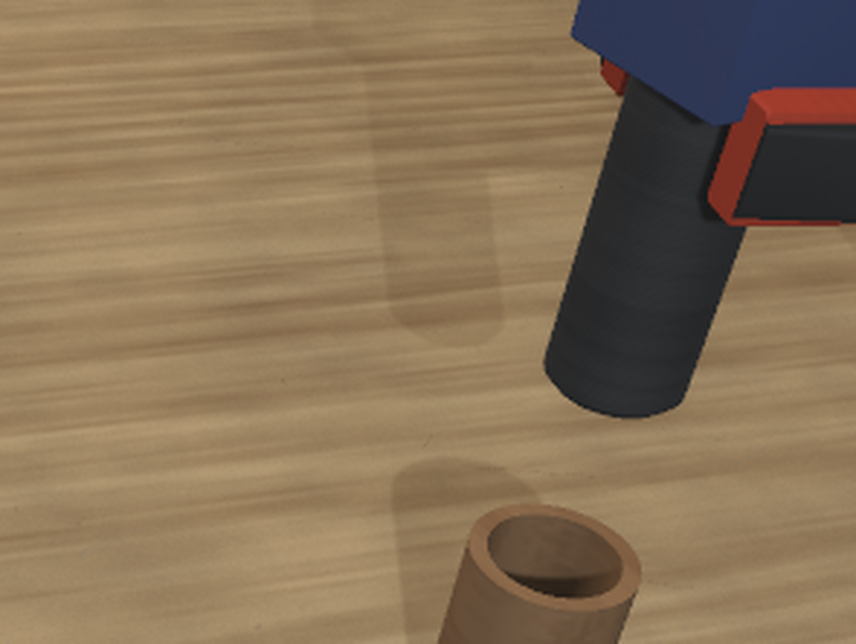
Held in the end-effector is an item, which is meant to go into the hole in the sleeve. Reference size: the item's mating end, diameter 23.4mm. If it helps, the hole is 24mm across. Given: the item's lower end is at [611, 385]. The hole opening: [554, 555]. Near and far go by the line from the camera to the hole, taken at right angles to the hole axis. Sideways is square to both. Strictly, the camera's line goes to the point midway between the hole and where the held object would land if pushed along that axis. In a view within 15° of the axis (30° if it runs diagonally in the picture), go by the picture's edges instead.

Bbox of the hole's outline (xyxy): [487, 514, 623, 598]
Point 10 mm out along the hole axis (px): [570, 510]
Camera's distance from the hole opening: 35.8 cm
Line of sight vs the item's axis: 60 deg
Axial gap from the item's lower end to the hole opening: 35.6 mm
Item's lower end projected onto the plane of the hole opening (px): [554, 554]
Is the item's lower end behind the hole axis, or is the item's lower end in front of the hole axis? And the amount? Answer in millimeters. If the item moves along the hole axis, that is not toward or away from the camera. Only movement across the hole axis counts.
Behind, 0.1 mm
